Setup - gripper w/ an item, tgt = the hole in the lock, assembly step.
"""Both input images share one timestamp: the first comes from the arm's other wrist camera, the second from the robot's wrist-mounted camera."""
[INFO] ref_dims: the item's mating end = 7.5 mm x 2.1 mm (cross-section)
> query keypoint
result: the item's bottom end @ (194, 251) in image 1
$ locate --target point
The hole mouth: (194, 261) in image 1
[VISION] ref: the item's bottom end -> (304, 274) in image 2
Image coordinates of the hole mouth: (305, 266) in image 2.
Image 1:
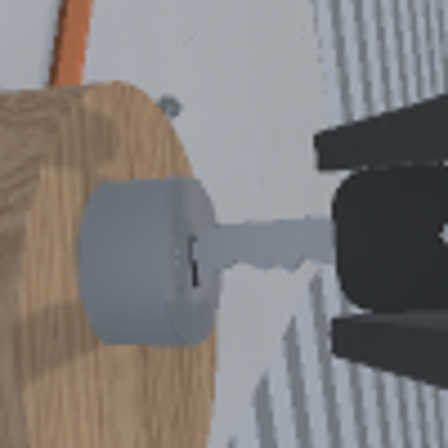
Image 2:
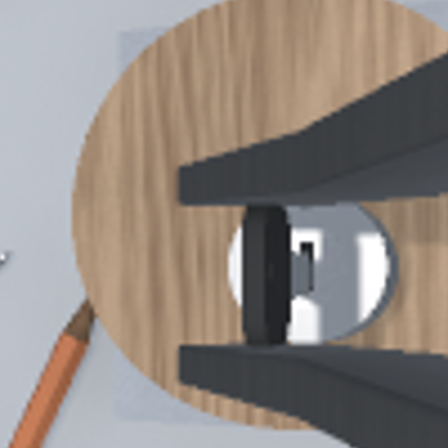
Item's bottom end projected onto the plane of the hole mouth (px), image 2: (304, 274)
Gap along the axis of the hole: 0.2 mm
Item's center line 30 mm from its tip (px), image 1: (398, 238)
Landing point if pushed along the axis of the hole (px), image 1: (193, 251)
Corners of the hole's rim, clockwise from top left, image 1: (189, 235), (195, 234), (198, 286), (192, 288)
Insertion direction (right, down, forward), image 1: [-0.88, 0.04, 0.47]
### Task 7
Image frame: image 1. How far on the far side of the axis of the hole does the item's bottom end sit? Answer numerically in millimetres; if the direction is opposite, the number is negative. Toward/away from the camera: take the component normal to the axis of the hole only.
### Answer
0.0
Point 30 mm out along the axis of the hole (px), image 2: (263, 258)
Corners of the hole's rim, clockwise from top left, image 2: (297, 242), (313, 242), (313, 290), (296, 290)
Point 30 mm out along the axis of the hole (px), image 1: (399, 255)
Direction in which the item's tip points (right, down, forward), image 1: [-0.86, 0.06, 0.50]
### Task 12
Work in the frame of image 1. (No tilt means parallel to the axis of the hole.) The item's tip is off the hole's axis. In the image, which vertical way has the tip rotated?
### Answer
Down
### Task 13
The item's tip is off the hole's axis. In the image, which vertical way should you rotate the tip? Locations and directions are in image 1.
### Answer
Up
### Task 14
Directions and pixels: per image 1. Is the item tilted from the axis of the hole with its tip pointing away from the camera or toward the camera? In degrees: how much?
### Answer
Away, 2°
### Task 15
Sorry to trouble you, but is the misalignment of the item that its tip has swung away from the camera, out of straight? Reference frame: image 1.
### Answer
Yes
